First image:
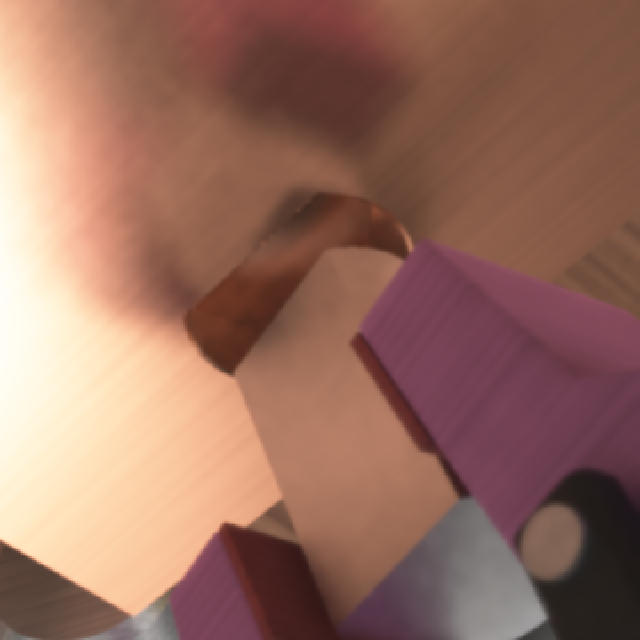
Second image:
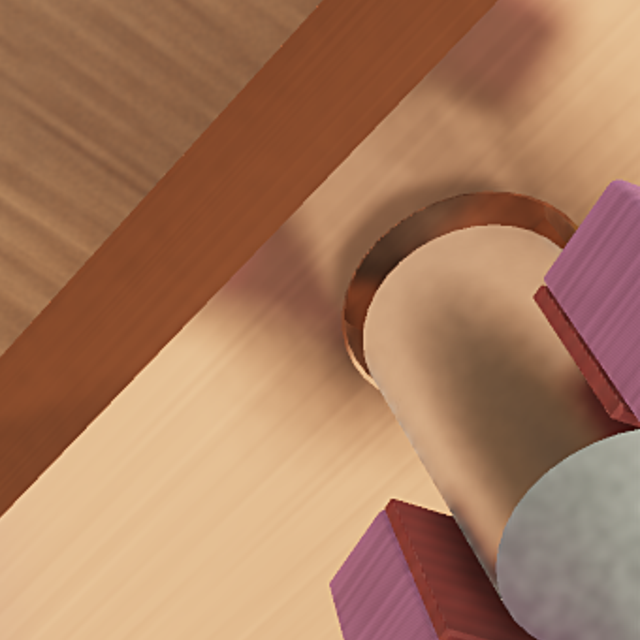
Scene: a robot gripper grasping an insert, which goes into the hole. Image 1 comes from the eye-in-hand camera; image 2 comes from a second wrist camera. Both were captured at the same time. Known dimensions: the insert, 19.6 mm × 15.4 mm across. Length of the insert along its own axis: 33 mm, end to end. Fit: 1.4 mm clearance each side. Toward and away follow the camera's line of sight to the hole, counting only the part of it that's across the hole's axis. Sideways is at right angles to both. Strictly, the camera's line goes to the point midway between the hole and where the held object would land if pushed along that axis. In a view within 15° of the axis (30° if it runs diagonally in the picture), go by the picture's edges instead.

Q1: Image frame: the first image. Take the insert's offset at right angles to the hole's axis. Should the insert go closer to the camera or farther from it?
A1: Closer
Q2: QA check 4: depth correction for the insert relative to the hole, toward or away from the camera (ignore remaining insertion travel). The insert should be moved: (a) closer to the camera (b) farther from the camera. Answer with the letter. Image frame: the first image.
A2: a
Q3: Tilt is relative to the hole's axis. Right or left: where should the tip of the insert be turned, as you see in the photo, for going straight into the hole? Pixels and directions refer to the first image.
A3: left
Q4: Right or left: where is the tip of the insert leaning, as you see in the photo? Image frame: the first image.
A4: right
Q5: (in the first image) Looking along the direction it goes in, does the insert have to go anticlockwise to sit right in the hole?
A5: No
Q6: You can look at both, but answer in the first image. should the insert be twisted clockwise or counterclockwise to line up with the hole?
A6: clockwise
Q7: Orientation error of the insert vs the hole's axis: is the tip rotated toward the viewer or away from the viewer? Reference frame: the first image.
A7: Toward
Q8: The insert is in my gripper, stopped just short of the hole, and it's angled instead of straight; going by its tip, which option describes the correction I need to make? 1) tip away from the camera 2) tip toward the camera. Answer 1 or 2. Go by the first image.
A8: 1
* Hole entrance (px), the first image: (298, 292)
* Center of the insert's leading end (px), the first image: (326, 329)
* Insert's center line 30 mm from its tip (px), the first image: (441, 559)
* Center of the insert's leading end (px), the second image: (474, 326)
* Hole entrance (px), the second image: (468, 304)
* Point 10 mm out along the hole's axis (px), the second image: (506, 363)
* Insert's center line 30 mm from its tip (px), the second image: (621, 524)
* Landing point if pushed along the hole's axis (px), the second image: (455, 296)
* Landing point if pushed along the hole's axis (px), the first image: (309, 300)
